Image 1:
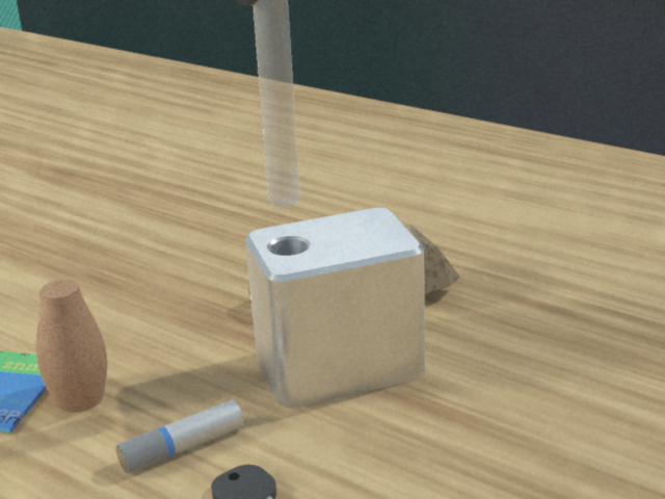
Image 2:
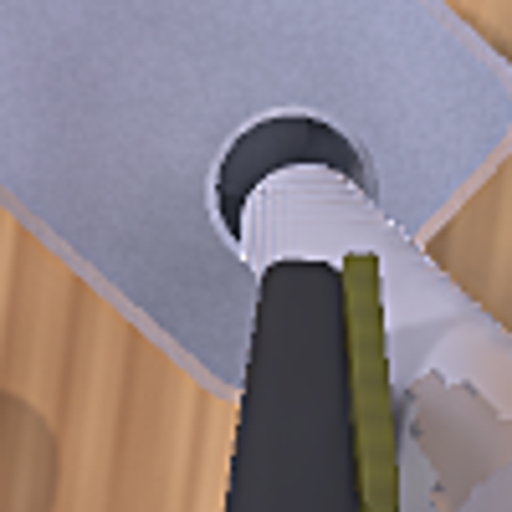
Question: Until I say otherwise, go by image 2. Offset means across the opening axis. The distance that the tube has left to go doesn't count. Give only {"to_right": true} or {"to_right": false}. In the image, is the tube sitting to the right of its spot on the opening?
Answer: {"to_right": false}
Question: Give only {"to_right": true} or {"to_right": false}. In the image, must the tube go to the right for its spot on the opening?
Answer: {"to_right": true}
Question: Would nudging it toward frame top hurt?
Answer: No
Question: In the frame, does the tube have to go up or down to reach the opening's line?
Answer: It has to go up in the frame.
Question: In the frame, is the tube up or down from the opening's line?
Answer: It's down from the line in the frame.
